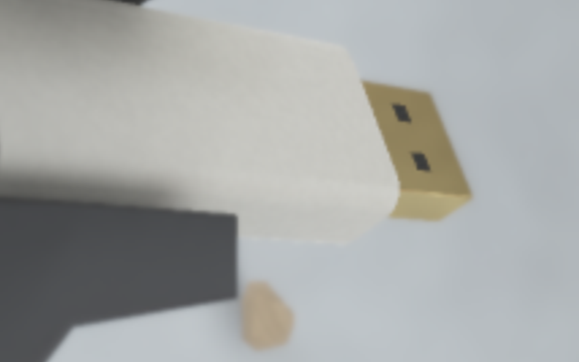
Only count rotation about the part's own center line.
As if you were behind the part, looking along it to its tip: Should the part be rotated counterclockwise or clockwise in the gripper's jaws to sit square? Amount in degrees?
23 deg clockwise
